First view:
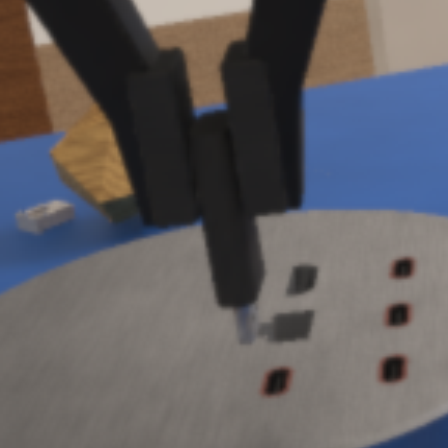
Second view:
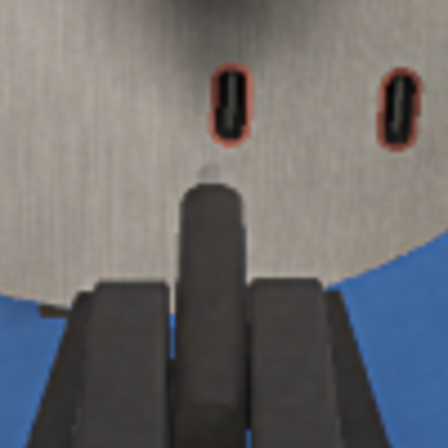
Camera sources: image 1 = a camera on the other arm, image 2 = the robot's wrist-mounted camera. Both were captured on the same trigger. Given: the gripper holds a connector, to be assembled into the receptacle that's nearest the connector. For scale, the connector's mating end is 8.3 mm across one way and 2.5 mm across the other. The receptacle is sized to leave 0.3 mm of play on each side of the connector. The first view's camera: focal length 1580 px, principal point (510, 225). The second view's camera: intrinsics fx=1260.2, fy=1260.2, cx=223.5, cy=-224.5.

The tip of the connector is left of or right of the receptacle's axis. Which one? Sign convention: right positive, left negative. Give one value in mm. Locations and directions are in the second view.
-2.2
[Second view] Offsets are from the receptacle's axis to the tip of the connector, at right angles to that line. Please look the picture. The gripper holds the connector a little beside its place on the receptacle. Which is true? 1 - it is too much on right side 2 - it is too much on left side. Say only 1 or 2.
2
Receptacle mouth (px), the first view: (276, 381)
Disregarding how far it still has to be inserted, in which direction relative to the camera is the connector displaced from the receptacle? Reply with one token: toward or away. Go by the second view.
away
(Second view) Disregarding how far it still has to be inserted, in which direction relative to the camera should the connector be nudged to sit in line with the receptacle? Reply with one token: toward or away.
toward
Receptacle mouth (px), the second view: (231, 105)
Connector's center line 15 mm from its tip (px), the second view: (209, 303)
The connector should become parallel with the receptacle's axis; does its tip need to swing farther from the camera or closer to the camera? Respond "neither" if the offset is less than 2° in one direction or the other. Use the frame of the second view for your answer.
neither
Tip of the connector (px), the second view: (210, 197)
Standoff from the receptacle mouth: 10.1 mm
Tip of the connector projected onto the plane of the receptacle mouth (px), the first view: (260, 395)
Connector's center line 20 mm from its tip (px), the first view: (227, 207)
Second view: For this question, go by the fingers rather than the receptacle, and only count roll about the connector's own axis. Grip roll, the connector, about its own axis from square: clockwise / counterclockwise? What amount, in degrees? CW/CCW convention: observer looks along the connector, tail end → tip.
3° clockwise
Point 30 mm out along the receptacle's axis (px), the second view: (235, 304)
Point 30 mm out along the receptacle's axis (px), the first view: (245, 196)
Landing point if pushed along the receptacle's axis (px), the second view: (211, 138)
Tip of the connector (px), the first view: (250, 334)
